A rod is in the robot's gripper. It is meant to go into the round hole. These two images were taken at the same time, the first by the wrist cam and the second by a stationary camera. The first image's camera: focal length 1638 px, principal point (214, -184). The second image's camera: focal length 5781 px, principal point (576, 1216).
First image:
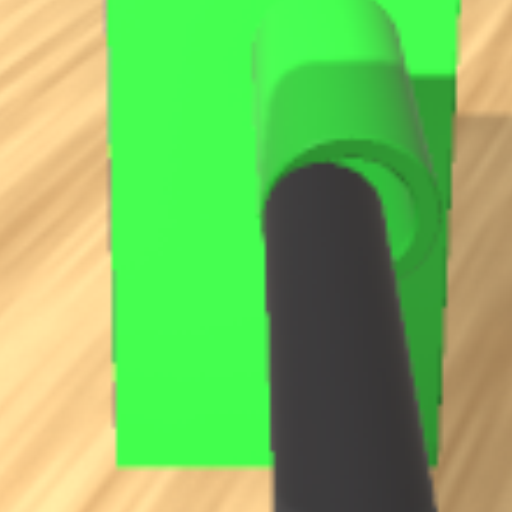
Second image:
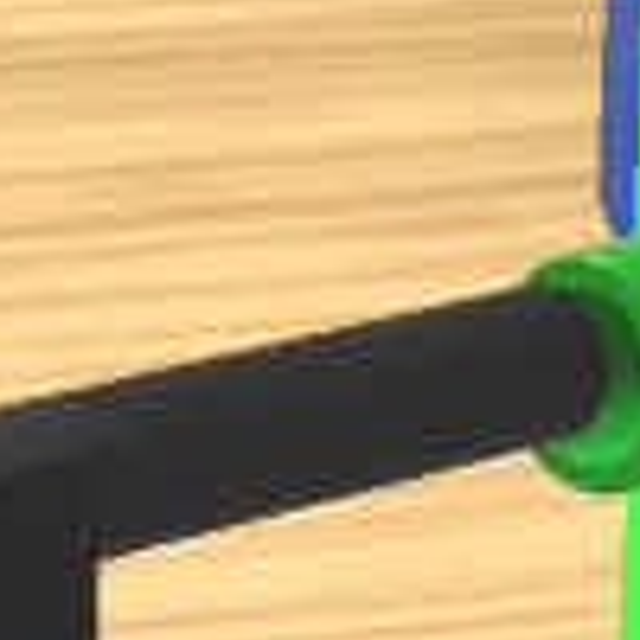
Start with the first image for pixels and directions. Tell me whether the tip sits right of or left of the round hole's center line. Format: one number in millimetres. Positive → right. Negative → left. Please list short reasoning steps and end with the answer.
Tip at (323, 217), round hole at (350, 217)
Gap along the axis ≈ 1.3 mm
Pushed straight in, it lands at (322, 211)
Its miss has a component of 27.0 px left
Scale that way ≈ 9.28 px/mm
Offset = 27.0 / 9.28 = 2.9 mm
Answer: -2.9

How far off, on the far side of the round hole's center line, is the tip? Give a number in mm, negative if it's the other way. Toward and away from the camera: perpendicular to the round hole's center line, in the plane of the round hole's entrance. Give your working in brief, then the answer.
The first image: tip at (323, 217), round hole at (350, 217)
The second image: tip at (547, 362), round hole at (586, 376)
Let g be the gap along the axis, d the offset away from the first image's camera, and s the offset to the right in the first image
s ≈ -2.9 mm
In the first image it looks -0.4 mm out along the axis: 0.52 g + 0.86 d + 0.01 s = -0.4
In the second image it looks -2.0 mm across the axis (down is positive): 0.95 d + 0.3 s = -2.0
Solving: g = 1.3 mm, d = -1.2 mm
Answer: -1.2

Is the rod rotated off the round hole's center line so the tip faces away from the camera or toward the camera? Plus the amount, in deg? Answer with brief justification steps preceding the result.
Tip at (323, 217)
30 mm back along its center line: (341, 384)
If it were straight, that would be at (345, 394)
The difference has a component of 10.4 px toward the camera
At about 9.53 px/mm, that's 10.4 / 9.53 = 1.1 mm
Its rear end leans asin(1.1 / 30) = 2° that way, so its tip points away from the camera
Answer: away, 2°
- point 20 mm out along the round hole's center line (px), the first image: (367, 326)
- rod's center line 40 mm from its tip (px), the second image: (204, 446)
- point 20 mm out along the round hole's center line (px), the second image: (422, 426)
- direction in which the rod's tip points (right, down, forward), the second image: [0.65, -0.27, 0.71]
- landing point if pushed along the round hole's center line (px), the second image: (557, 359)
